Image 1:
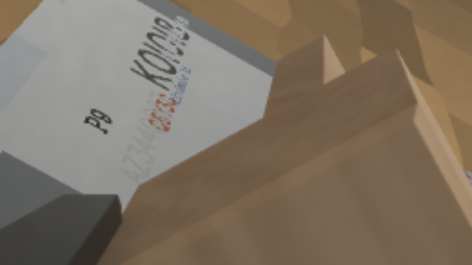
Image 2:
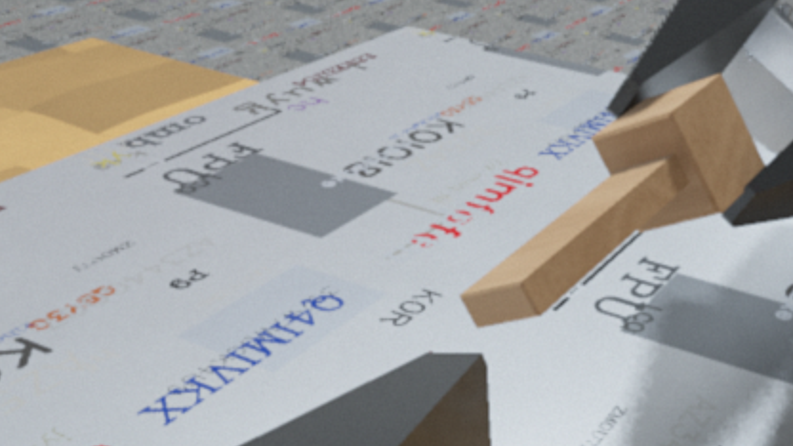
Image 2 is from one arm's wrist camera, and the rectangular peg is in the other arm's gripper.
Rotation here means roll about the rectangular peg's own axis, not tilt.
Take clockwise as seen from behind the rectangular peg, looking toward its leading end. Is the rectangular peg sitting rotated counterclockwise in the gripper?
Yes
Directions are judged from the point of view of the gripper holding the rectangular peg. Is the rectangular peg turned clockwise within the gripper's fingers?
No
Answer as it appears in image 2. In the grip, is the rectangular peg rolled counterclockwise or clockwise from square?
Clockwise
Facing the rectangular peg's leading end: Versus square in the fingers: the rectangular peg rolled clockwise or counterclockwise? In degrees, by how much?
Clockwise, 29°
